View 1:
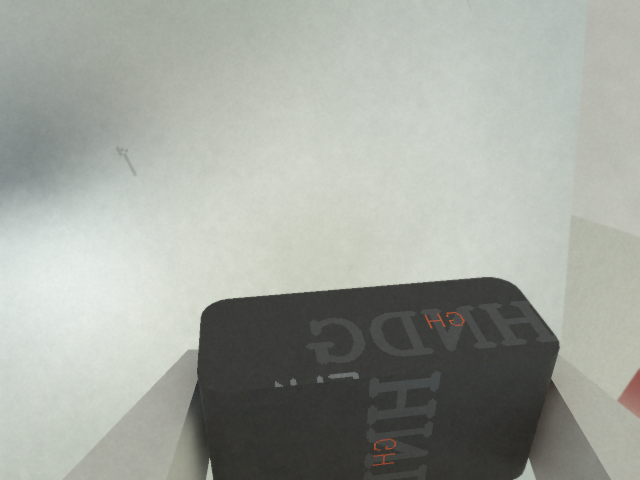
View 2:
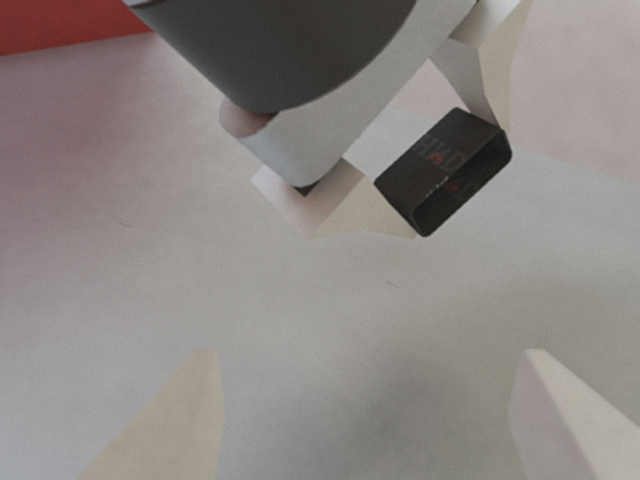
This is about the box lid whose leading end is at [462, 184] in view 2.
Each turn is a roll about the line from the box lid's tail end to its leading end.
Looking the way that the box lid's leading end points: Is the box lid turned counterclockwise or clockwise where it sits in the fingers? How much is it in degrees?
8° counterclockwise
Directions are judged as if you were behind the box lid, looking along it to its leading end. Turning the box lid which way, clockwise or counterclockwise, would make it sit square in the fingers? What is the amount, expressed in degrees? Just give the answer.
8° clockwise
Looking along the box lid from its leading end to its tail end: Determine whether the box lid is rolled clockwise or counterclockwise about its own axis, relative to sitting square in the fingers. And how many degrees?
8° clockwise
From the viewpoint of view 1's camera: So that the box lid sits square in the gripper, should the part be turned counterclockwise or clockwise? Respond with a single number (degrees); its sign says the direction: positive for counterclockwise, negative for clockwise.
-8
